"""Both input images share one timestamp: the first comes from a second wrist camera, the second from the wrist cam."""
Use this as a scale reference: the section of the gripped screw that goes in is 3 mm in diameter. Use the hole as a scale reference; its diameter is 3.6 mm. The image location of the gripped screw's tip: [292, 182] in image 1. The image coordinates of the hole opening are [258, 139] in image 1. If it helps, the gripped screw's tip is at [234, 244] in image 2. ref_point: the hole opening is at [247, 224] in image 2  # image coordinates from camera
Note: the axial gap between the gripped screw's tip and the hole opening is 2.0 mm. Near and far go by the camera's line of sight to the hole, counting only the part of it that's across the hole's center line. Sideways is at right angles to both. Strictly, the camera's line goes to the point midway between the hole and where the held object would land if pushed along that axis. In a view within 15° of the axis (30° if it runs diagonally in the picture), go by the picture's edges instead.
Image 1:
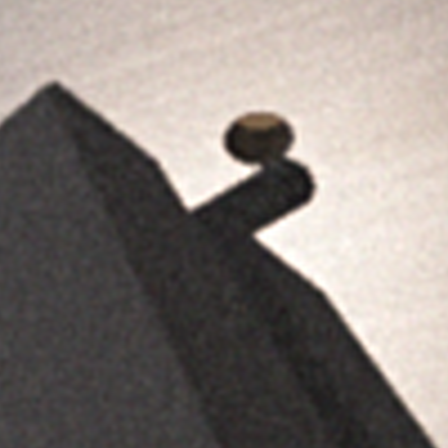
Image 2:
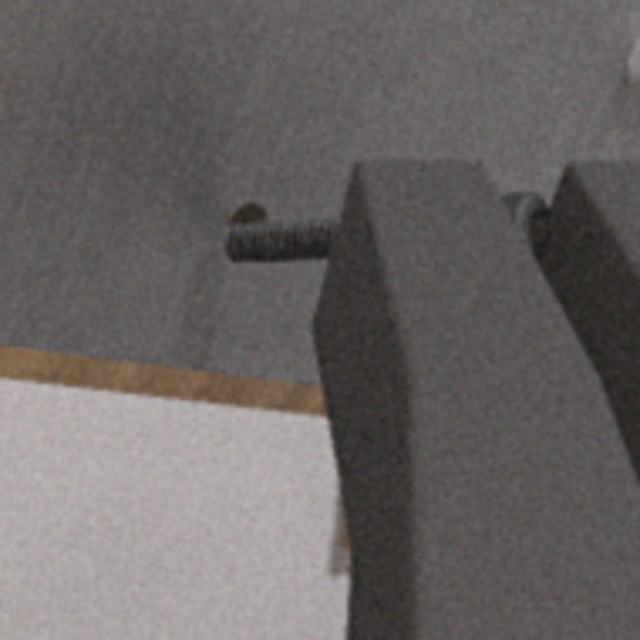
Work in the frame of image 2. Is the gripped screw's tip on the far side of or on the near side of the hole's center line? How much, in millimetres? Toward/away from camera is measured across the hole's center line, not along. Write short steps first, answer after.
Image 2: tip at [234, 244], hole at [247, 224]
Image 1: tip at [292, 182], hole at [258, 139]
Let g be the gap along the axis, d the offset away from image 2's camera, and s the offset downward in image 2
s ≈ 1.7 mm
In image 2 it looks 0.1 mm out along the axis: 0.63 g + 0.78 d - 0.01 s = 0.1
In image 1 it looks 2.3 mm out along the axis: 0.52 g - 0.86 d + 0.01 s = 2.3
Solving: g = 2.0 mm, d = -1.5 mm
Answer: near side, 1.5 mm
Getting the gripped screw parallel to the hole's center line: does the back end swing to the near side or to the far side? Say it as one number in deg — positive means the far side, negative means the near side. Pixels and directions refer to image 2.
-8
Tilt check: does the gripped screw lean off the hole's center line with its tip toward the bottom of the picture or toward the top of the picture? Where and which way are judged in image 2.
down
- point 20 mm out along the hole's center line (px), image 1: [244, 361]
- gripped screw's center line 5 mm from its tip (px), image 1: [235, 215]
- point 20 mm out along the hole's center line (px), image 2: [411, 338]
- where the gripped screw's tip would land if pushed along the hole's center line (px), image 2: [220, 234]
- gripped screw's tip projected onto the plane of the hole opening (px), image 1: [292, 162]
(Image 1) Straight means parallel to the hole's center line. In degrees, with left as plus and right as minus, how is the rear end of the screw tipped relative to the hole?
+31°
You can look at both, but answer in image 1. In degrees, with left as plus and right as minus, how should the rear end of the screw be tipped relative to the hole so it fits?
-31°
